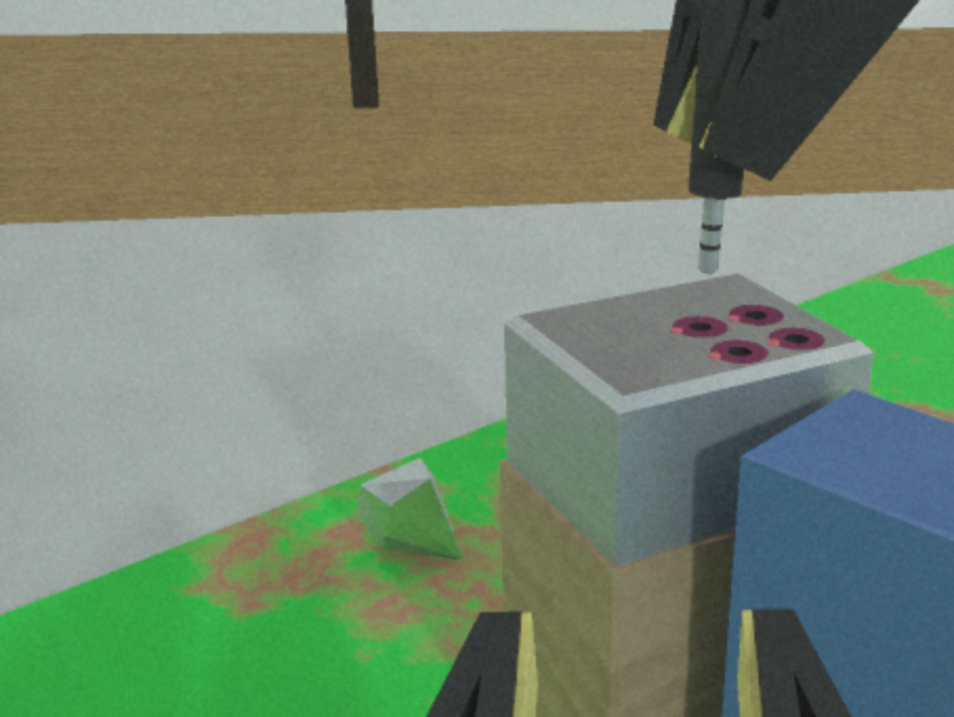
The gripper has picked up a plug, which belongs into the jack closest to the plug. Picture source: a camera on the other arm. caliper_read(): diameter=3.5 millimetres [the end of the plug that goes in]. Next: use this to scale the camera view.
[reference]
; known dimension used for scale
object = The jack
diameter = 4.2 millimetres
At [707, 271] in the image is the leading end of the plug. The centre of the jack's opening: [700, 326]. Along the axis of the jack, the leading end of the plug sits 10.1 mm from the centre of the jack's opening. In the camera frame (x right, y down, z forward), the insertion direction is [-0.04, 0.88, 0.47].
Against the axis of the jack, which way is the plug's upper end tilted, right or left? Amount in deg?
2 degrees right

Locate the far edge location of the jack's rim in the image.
[700, 322]

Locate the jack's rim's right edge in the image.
[712, 327]

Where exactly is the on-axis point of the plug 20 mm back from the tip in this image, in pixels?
[718, 155]

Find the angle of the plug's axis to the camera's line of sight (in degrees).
70

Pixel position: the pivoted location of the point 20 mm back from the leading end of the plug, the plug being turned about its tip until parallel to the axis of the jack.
[714, 155]

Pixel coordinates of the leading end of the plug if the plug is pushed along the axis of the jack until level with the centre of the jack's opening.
[704, 326]

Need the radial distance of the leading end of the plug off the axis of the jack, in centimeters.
0.1
